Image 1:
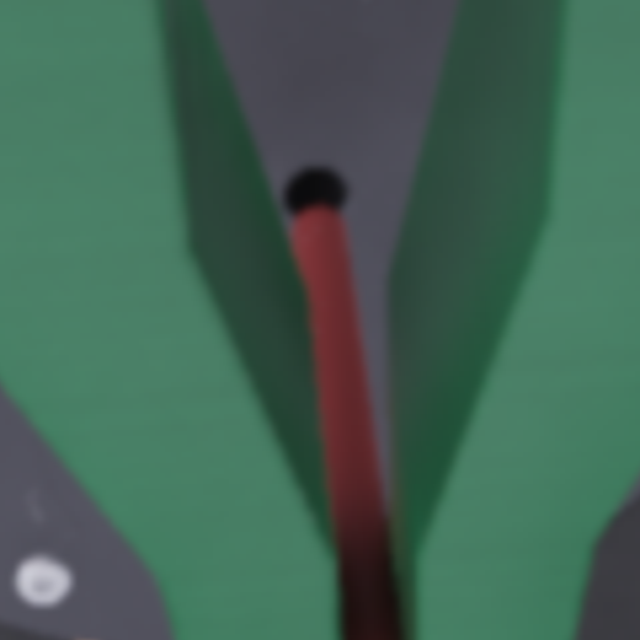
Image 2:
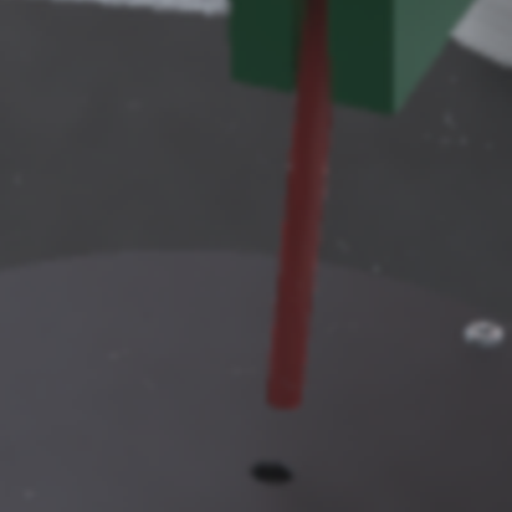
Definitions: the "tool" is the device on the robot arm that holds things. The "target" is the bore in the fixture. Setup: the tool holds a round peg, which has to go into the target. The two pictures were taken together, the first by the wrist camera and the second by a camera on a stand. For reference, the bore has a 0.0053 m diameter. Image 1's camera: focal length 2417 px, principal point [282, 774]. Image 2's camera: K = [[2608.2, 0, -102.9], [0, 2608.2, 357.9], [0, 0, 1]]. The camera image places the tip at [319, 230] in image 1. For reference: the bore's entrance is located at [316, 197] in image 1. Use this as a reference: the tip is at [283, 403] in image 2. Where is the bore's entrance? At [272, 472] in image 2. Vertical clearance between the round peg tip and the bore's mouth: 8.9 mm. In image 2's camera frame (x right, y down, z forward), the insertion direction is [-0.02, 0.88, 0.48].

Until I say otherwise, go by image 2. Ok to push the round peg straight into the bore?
No. Move the round peg 2 mm closer to the camera. Then slide it straight in.
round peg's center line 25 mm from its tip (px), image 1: [340, 399]
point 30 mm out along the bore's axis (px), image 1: [340, 391]
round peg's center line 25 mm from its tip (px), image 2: [302, 221]
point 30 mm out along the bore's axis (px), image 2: [294, 257]
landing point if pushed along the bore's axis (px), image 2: [276, 465]
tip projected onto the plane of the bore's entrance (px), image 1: [312, 178]
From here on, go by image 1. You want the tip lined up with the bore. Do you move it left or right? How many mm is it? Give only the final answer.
0 mm
